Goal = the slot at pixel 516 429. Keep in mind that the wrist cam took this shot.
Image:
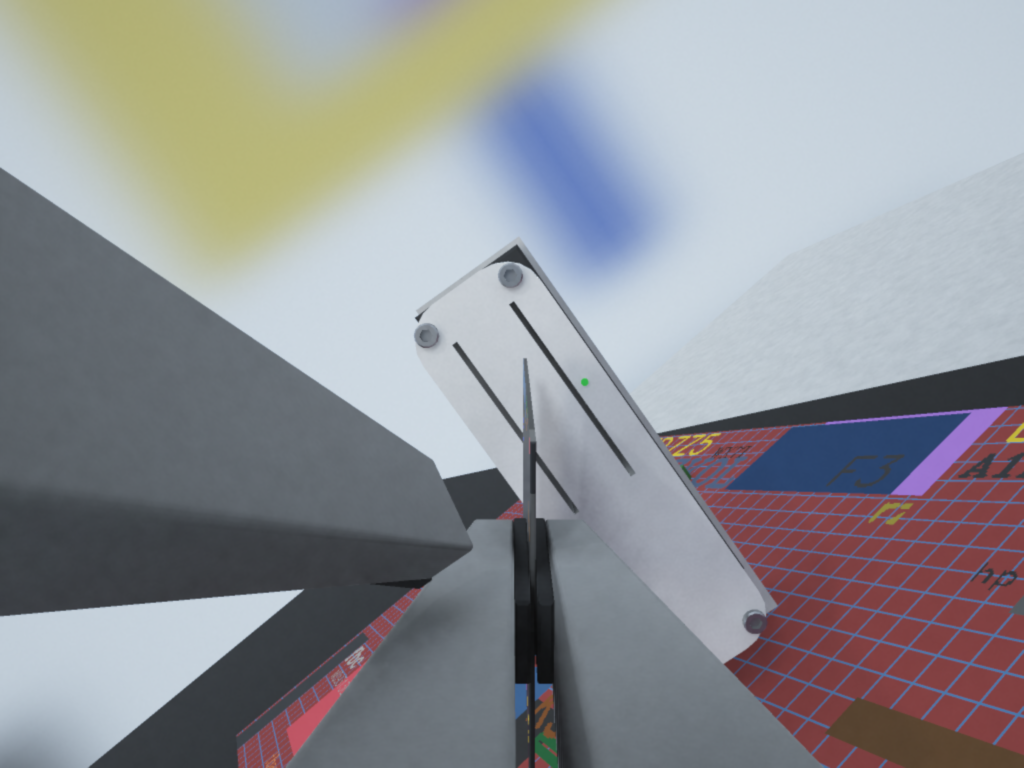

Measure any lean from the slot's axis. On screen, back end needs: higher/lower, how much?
Higher, 2°
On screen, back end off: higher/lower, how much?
Lower, 2°
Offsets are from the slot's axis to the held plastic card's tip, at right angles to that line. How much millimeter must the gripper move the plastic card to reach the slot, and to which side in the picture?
2.1 mm to the left
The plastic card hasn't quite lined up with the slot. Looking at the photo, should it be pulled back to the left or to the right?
It should be pulled back to the left.
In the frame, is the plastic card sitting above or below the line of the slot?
Below
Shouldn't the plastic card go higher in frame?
Yes
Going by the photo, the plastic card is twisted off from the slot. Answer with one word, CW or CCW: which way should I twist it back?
CCW
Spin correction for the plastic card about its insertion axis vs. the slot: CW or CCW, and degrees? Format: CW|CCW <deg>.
CCW 35
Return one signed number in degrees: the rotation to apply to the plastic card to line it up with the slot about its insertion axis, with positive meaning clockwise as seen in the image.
-35
